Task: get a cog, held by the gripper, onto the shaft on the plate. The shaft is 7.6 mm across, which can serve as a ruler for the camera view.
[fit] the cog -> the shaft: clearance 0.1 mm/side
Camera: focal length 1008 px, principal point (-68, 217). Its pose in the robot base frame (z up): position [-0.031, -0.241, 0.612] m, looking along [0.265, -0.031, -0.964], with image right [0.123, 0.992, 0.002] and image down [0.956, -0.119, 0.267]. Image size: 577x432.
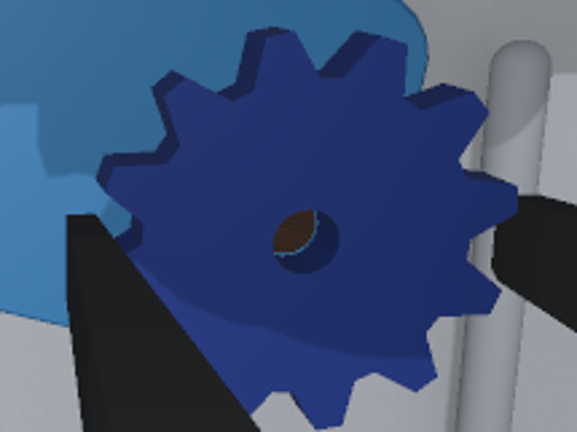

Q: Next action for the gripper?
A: It's lined up and straight, so guide it straight on.

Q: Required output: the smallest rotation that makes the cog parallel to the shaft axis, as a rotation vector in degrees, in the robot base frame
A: [0, 0, 0]

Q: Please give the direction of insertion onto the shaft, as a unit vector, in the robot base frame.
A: [0.00, 0.00, -1.00]

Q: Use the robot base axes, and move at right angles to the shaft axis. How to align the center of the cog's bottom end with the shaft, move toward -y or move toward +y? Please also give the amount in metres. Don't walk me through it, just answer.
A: 0.0000 m

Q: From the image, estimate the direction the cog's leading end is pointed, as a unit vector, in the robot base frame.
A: [0.00, 0.00, -1.00]

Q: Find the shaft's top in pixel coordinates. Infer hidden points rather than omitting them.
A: (285, 225)

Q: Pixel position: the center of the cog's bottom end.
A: (285, 225)

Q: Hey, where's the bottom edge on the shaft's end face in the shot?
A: (282, 254)

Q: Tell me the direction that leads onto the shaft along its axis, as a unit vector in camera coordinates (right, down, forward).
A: [0.00, -0.27, 0.96]

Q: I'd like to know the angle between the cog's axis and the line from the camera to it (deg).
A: 24.9 degrees

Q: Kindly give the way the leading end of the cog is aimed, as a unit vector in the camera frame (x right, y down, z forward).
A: [0.00, -0.27, 0.96]

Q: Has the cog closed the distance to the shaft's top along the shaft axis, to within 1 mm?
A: Yes

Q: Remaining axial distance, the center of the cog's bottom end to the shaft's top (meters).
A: 0.0002 m

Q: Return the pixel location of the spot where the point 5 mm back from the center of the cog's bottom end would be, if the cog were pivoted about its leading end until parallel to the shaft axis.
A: (299, 237)

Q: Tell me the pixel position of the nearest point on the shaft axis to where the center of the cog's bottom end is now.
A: (285, 225)

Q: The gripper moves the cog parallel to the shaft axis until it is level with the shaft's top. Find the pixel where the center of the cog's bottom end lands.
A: (285, 225)
